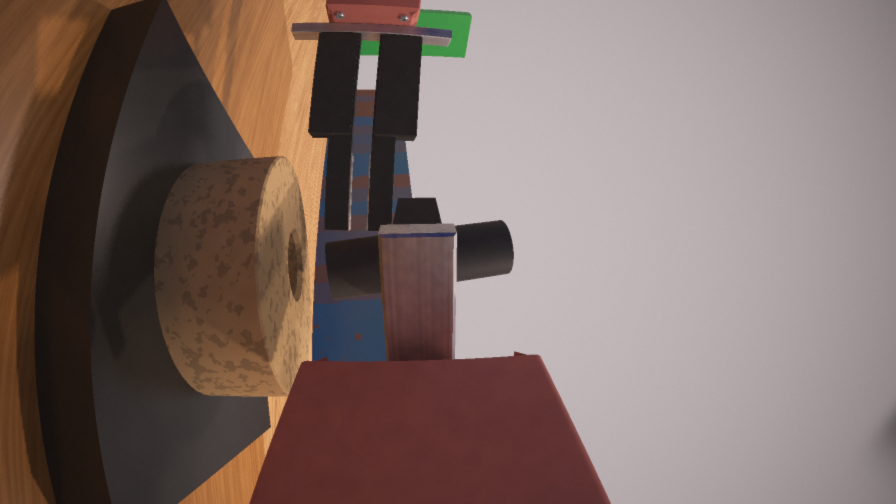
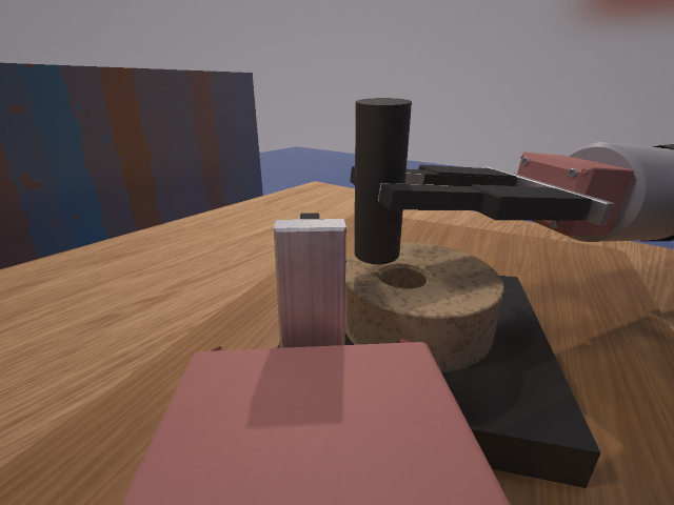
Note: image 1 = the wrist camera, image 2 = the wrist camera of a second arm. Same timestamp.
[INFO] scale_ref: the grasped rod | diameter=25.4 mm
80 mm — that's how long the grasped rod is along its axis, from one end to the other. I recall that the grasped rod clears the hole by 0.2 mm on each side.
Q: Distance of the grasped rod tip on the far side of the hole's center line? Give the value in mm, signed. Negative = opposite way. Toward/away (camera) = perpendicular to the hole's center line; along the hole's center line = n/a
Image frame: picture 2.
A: 2
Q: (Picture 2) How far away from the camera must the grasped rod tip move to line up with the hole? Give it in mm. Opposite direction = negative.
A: -2
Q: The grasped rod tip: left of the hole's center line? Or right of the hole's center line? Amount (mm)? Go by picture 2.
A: Left, 16 mm
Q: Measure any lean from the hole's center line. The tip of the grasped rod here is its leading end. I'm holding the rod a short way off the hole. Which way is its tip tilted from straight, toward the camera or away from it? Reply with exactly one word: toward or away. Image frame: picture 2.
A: away
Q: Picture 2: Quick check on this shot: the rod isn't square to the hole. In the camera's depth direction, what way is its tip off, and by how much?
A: Away from the camera, 5°
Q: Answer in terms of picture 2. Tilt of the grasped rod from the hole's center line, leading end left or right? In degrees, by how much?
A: 0°
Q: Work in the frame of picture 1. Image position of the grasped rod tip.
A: (330, 271)
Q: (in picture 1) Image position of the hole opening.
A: (295, 264)
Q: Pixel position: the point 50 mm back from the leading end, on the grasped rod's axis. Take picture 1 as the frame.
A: (441, 255)
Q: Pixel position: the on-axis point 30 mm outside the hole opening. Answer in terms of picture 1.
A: (369, 261)
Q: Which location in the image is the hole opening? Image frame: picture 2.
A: (403, 275)
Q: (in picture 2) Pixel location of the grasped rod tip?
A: (376, 252)
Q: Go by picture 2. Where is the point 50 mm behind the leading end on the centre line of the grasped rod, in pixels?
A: (380, 165)
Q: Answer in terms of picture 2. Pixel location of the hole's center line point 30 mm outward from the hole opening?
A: (407, 225)
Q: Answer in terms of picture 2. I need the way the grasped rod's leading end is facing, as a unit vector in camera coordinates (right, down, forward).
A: [0.01, 0.88, 0.48]
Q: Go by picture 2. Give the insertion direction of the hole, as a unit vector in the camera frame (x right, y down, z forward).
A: [0.00, 0.92, 0.40]
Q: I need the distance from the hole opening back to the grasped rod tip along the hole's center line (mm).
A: 12 mm
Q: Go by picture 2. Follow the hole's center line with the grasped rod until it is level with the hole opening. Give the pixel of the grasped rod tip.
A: (375, 272)
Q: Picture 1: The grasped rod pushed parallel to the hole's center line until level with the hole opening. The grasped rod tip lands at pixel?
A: (302, 272)
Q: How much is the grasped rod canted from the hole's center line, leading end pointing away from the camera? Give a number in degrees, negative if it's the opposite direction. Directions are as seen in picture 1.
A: 0
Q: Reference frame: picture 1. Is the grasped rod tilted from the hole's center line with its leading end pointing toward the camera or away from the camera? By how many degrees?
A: 0°
